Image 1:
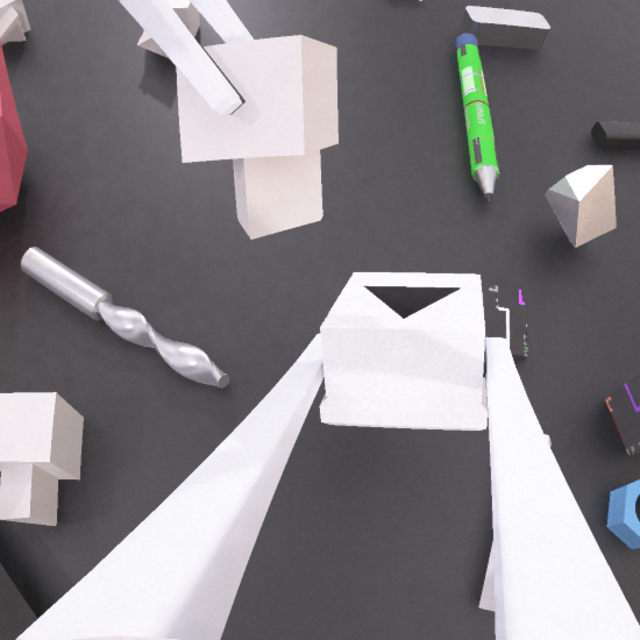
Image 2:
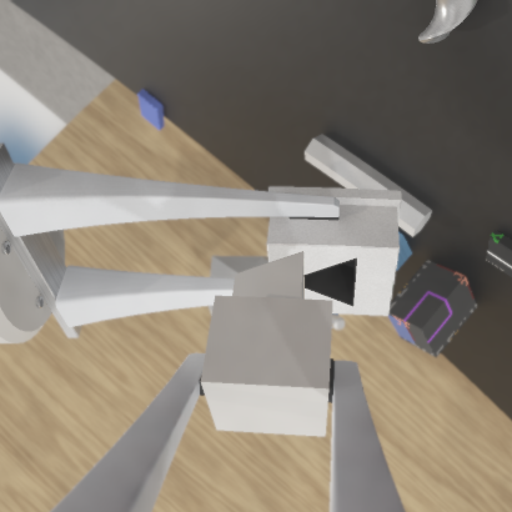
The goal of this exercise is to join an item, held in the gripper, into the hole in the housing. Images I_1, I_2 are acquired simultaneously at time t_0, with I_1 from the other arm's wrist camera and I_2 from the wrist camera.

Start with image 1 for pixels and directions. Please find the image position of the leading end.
(270, 226)
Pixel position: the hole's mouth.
(409, 296)
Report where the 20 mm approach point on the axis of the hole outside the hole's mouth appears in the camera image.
(409, 221)
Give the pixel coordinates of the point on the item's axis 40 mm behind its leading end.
(261, 55)
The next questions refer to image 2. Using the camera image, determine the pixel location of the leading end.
(281, 274)
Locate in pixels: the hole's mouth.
(332, 282)
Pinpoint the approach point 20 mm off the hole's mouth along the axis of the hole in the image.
(330, 331)
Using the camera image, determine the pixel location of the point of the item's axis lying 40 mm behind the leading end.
(268, 404)
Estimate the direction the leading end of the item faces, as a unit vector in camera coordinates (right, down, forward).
[0.07, -0.88, 0.47]
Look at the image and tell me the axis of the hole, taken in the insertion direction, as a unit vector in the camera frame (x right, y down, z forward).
[0.07, -0.88, 0.48]
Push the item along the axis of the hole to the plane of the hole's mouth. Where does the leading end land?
(287, 218)
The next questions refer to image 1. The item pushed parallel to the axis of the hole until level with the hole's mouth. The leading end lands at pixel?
(278, 313)
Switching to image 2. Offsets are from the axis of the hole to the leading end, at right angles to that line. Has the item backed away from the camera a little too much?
No
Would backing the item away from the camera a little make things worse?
No
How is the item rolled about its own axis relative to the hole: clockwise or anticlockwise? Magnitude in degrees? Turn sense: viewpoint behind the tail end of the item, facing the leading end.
Clockwise, 1°
